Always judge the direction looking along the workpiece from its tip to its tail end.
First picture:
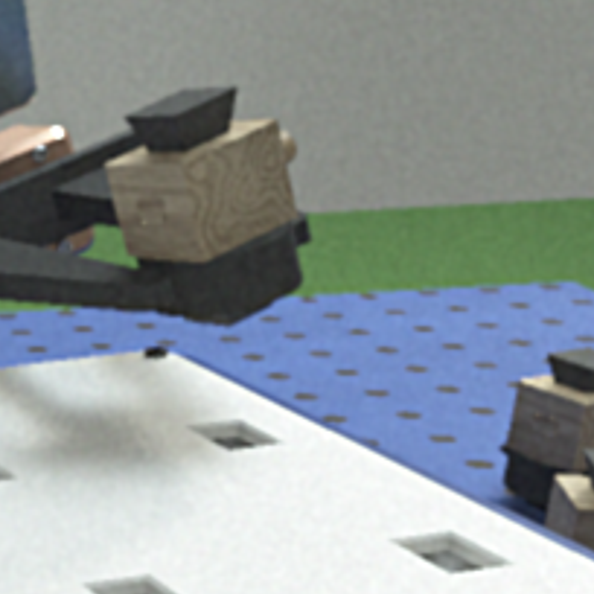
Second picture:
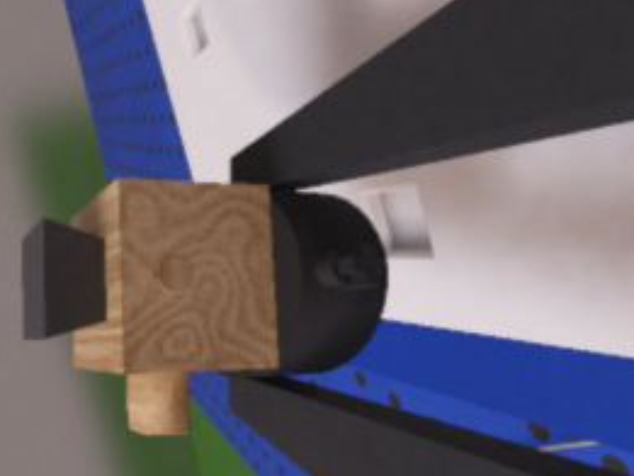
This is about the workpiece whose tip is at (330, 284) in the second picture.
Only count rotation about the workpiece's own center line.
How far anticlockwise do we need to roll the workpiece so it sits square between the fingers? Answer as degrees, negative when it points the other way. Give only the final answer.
6
